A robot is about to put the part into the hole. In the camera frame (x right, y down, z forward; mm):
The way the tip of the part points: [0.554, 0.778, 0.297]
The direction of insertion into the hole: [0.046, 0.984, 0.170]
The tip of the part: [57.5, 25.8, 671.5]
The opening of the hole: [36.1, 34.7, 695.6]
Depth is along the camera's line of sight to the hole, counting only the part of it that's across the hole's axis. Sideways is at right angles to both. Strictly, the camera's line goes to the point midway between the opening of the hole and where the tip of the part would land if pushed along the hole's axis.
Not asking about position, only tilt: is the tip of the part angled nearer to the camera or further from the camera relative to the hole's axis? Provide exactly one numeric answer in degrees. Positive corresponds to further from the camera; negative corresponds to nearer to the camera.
+13
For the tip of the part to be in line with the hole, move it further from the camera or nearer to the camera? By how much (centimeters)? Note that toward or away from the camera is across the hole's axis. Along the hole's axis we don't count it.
2.09 cm further
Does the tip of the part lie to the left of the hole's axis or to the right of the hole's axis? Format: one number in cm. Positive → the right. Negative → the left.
+2.33
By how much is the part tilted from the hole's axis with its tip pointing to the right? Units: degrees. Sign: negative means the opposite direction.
+30
